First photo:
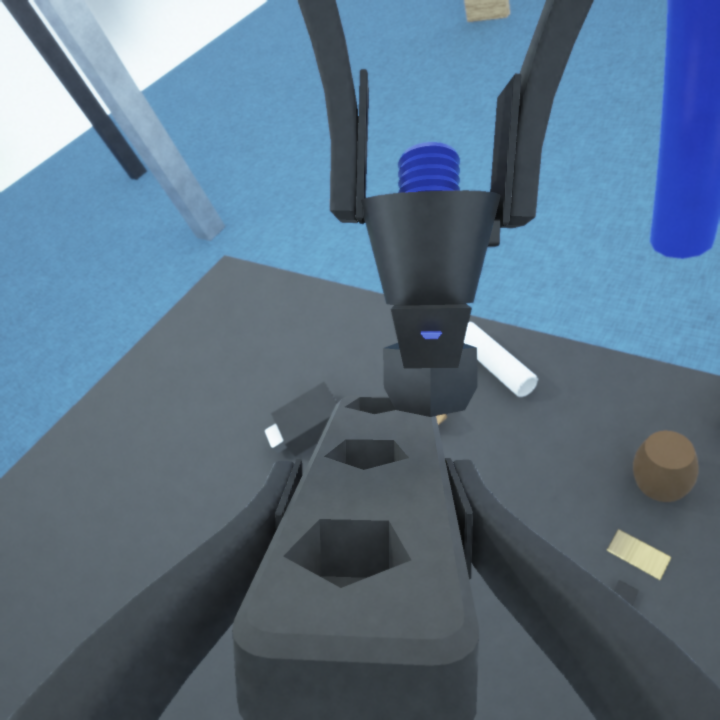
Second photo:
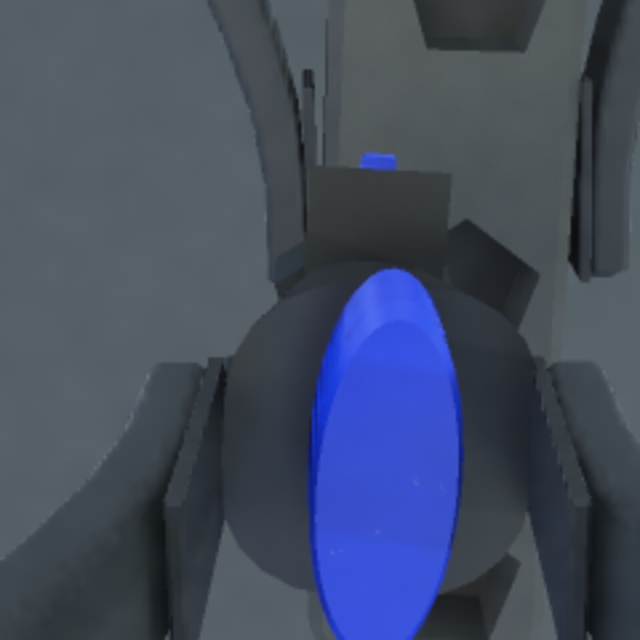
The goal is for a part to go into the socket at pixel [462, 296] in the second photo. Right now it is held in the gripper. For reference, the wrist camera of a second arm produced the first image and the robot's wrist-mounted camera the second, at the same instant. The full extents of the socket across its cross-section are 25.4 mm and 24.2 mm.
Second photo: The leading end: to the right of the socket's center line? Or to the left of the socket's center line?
Left
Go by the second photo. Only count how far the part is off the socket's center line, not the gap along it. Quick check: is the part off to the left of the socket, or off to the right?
It's off to the left.
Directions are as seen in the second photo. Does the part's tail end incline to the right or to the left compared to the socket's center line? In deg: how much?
0°
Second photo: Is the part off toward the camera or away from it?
toward
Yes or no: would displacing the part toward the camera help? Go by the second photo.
No
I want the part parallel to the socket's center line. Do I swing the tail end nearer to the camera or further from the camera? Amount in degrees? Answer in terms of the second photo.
2° nearer
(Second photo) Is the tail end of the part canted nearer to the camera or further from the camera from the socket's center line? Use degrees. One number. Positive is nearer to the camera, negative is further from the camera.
-2
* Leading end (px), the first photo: (429, 407)
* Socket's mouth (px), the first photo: (367, 452)
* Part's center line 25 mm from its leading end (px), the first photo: (429, 317)
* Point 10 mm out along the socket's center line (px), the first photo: (366, 420)
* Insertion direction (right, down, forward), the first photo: [0.01, 0.98, 0.18]
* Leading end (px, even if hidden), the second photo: (356, 273)
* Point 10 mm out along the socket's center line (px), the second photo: (469, 317)
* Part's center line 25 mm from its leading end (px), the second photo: (365, 338)
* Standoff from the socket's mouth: 17.0 mm
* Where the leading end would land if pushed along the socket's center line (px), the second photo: (353, 240)
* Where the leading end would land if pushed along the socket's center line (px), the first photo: (429, 464)
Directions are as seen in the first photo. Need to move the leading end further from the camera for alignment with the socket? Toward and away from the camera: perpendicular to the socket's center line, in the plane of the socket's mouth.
Yes
